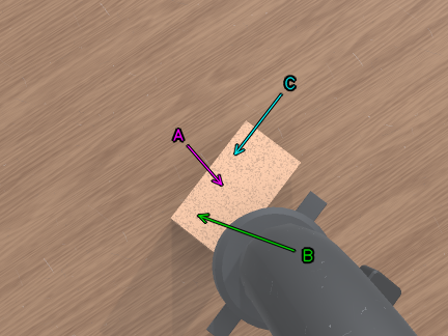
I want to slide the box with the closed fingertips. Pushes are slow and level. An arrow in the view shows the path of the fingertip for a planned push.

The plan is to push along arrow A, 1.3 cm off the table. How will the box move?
It slides along with almost no turn.
